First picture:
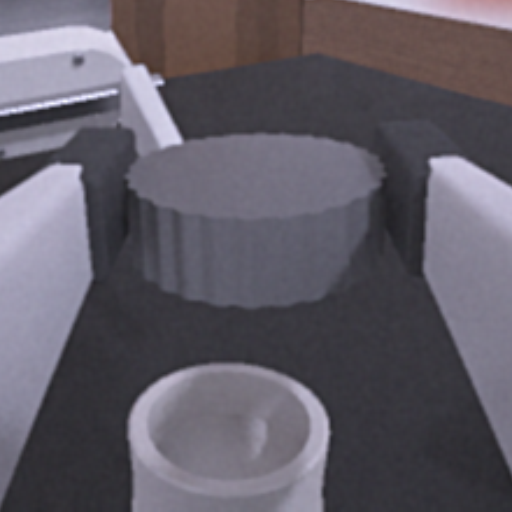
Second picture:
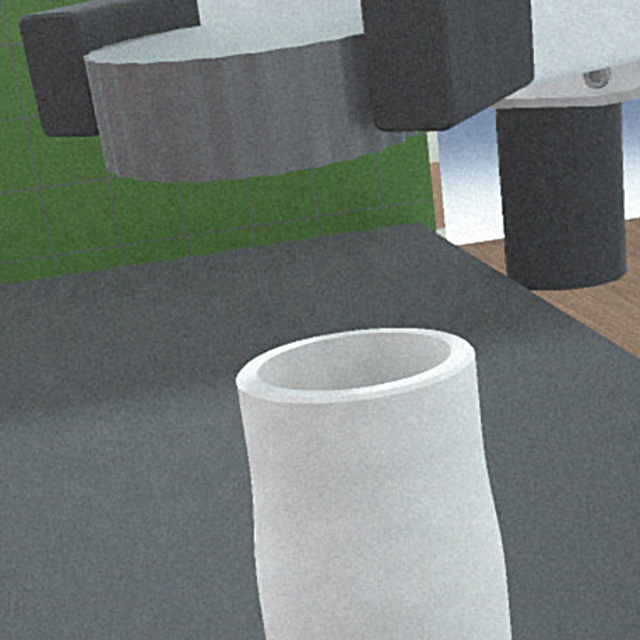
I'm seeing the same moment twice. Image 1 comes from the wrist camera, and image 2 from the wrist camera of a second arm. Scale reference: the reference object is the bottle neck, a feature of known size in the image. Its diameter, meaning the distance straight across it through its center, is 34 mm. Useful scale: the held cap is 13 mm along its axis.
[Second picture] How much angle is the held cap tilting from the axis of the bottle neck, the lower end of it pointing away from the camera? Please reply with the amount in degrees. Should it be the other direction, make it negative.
5.8

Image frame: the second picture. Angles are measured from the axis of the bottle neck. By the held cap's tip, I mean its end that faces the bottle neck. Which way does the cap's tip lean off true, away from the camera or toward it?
Away

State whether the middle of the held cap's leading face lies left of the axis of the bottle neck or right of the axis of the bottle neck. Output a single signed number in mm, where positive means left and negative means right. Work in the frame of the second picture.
8.2

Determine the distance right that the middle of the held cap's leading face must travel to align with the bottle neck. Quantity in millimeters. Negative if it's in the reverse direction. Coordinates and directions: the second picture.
8.2

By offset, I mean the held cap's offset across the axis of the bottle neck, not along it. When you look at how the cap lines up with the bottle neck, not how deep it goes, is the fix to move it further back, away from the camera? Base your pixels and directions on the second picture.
Yes

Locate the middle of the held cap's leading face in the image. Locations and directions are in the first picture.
[257, 245]

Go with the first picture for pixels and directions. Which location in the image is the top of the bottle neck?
[228, 421]

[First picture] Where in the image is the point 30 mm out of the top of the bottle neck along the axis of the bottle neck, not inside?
[231, 286]

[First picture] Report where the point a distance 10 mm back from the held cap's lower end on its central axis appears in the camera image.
[256, 188]

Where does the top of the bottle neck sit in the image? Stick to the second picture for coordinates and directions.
[354, 359]

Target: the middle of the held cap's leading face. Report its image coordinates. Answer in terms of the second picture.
[263, 141]

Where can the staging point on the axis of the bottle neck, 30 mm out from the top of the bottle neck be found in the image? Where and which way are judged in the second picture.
[327, 144]

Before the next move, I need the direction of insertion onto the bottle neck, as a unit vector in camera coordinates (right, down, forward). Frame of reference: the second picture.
[0.12, 0.94, 0.32]

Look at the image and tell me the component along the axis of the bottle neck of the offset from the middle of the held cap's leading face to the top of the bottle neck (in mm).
32.0

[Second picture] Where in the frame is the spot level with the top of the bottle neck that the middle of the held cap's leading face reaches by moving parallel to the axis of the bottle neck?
[297, 379]

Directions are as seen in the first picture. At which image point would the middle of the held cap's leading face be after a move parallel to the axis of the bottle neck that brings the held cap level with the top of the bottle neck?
[251, 387]

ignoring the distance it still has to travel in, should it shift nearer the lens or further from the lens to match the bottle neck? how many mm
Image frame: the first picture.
nearer the lens, 9.5 mm

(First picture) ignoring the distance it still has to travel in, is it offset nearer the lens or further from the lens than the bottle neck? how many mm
further from the lens, 9.5 mm
